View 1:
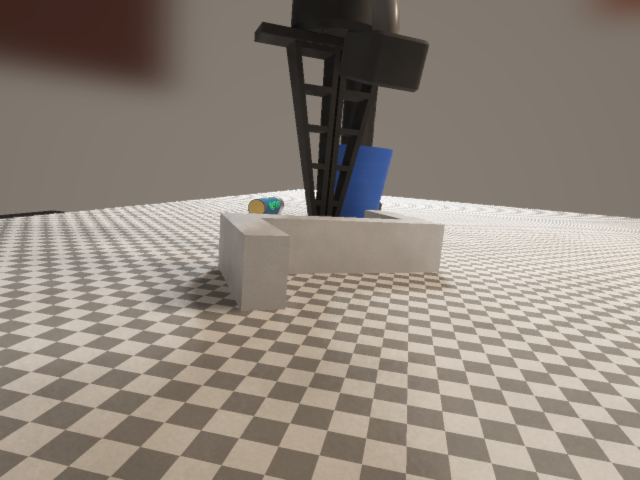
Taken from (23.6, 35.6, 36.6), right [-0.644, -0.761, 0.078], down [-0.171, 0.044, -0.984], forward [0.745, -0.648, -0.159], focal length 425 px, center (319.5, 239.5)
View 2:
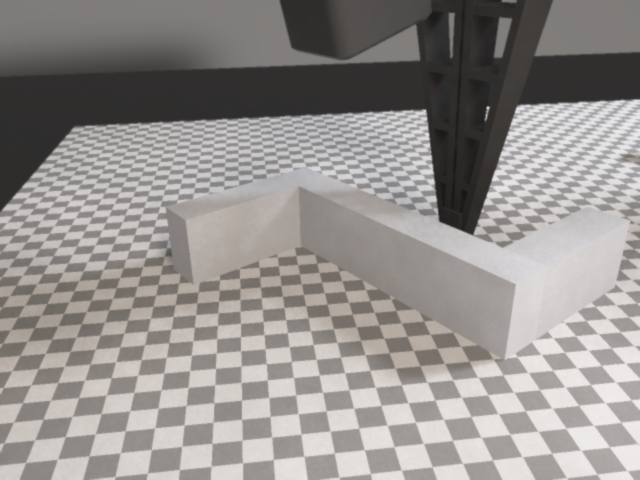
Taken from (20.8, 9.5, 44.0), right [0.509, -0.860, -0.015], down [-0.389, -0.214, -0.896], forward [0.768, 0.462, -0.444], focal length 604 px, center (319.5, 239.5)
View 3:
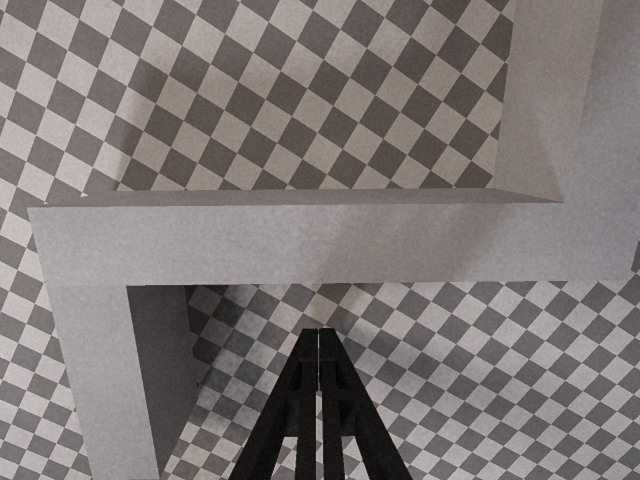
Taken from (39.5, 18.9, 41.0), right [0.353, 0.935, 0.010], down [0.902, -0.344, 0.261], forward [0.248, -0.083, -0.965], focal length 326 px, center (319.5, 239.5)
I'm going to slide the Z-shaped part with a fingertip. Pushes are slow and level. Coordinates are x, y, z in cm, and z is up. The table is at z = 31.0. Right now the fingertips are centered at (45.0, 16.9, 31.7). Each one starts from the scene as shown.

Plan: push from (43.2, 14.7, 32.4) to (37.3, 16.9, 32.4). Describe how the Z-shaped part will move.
It slides, and turns clockwise by about 30° (seen from above).

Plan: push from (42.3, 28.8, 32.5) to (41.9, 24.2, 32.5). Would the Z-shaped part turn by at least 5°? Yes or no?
No

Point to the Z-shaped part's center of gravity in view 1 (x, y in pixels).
(337, 244)

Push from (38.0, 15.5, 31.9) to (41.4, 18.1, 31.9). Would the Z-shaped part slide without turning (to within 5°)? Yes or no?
No

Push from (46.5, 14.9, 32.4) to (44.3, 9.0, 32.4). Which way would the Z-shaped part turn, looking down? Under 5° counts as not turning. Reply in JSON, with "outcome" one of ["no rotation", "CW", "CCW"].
{"outcome": "CW"}

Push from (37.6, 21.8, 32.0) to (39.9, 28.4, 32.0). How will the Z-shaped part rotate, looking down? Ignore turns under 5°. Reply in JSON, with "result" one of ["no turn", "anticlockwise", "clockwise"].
{"result": "clockwise"}

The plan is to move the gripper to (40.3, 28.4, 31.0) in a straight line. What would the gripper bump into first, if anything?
The Z-shaped part

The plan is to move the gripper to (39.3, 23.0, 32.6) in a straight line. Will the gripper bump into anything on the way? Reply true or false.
true

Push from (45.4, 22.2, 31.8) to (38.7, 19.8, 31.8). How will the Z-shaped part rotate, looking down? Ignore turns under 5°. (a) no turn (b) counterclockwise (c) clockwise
b

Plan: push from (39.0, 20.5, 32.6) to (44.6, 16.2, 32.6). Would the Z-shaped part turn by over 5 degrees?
No

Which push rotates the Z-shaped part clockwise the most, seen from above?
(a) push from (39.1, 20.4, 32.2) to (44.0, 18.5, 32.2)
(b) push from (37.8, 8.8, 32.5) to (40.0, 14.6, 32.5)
(a)

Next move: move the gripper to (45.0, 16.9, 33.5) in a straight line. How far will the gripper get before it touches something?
All the way

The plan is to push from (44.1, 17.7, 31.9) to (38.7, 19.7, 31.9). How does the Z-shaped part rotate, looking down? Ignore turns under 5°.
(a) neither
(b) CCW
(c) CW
a

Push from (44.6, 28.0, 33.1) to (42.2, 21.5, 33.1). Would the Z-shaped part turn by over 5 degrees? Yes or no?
No

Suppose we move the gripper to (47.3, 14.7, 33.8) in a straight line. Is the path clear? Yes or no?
Yes

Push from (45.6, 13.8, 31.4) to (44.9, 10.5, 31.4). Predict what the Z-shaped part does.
It slides, and turns clockwise by about 10° (seen from above).

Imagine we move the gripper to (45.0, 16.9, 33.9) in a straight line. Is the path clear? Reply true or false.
true
